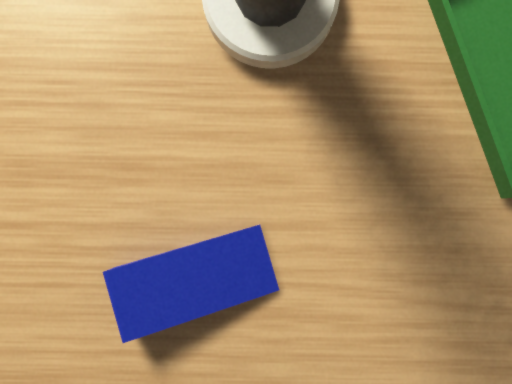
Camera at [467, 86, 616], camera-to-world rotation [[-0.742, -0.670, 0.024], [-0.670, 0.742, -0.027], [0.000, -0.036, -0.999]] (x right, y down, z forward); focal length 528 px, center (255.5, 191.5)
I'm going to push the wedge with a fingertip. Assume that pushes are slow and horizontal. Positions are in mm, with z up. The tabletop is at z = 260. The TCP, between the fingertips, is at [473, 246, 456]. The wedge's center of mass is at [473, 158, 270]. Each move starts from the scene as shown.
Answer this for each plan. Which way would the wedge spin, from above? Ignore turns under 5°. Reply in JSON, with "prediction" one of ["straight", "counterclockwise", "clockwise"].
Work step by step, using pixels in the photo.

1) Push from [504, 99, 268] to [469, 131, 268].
Center of mass: [175, 286]
Path: [201, 188] to [208, 259]
Looking along the push, its line passes 24 mm left of the center of mass.
Pushing on the left turns it clockwise.
Answer: {"prediction": "clockwise"}

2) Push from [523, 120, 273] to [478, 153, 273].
Center of mass: [175, 286]
Path: [157, 191] to [173, 276]
The line of the push goes through the center of mass.
That leaves almost no lever to turn it.
Answer: {"prediction": "straight"}
